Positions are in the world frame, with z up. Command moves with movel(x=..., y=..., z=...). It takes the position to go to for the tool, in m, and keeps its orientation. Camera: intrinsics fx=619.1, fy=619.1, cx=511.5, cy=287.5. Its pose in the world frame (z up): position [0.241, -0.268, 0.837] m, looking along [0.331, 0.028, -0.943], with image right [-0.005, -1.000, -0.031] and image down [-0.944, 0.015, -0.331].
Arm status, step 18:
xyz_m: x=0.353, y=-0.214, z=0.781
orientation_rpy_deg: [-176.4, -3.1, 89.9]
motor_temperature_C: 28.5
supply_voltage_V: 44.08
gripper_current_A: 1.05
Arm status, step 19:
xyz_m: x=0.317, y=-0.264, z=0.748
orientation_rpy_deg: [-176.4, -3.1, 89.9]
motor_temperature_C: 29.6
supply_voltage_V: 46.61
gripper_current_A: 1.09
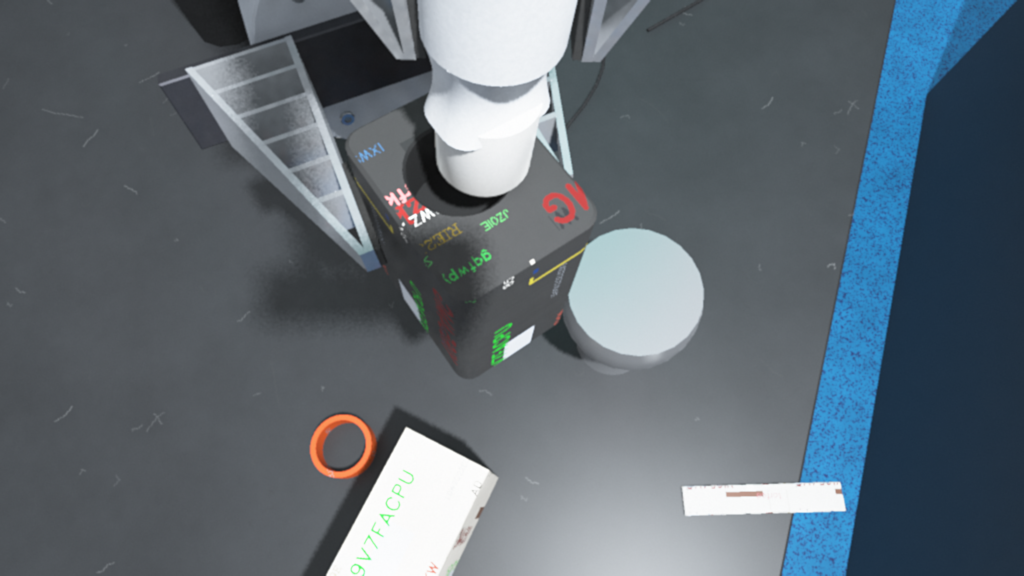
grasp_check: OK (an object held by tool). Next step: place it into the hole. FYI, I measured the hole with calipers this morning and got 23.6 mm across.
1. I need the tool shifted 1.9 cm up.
movel(x=0.317, y=-0.264, z=0.767)

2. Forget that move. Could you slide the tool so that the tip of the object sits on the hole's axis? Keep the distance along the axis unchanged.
movel(x=0.315, y=-0.259, z=0.749)
